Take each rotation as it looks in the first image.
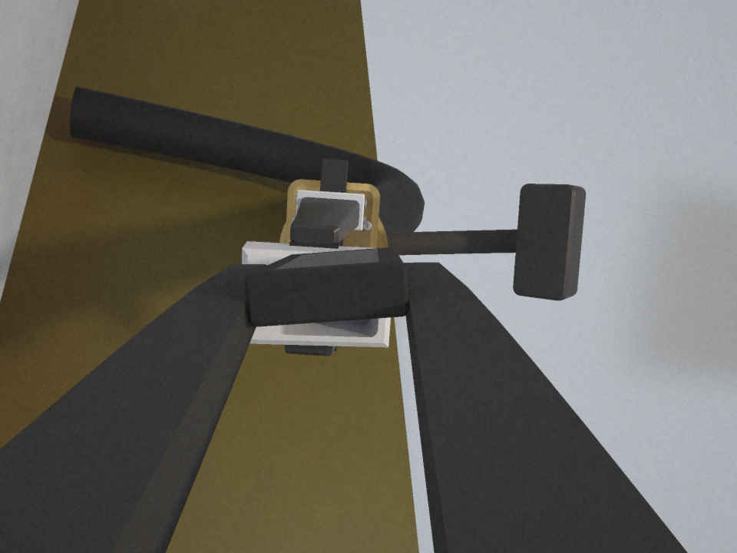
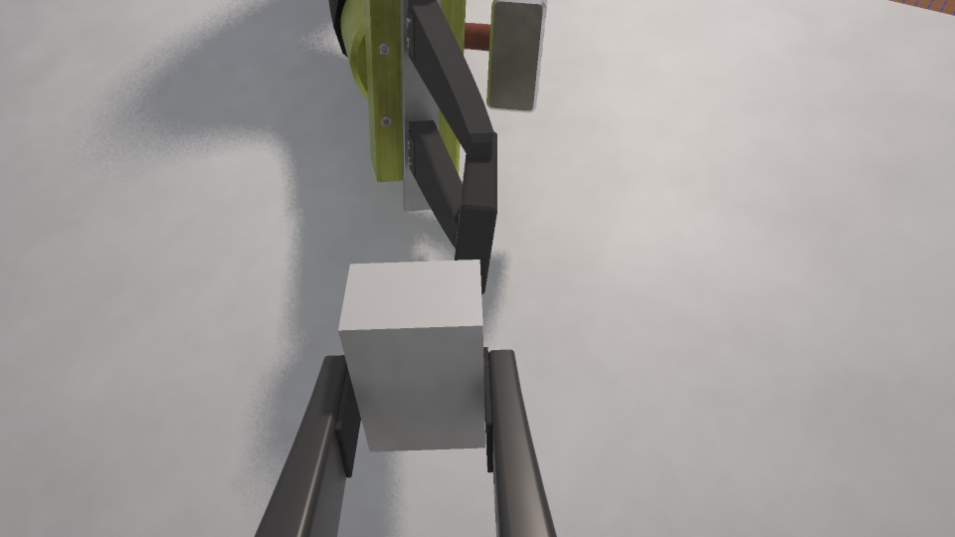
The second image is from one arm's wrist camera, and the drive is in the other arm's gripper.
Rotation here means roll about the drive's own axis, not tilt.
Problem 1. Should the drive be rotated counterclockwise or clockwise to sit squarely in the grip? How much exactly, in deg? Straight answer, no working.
3 deg clockwise

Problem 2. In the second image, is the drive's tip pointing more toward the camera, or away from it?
Toward

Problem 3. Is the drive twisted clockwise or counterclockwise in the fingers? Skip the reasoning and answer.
Counterclockwise
